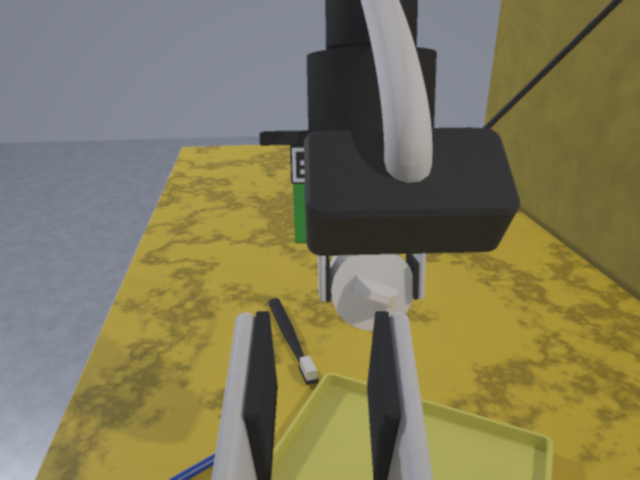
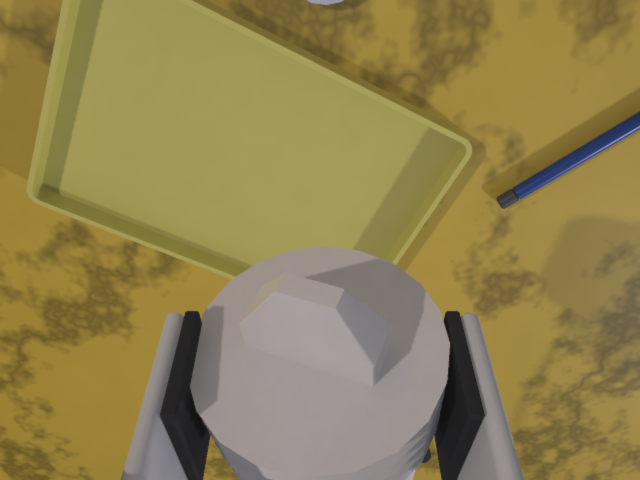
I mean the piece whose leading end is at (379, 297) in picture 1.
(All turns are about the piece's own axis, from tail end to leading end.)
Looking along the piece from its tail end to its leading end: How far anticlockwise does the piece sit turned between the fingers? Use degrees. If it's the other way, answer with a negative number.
22.2

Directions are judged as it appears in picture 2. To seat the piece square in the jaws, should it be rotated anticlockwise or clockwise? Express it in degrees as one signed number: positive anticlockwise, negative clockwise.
22.2

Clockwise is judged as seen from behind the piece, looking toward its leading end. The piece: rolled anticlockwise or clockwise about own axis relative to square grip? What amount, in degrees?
Anticlockwise, 22.2°

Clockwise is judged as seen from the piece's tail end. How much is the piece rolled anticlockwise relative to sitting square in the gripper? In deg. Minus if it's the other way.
22.2
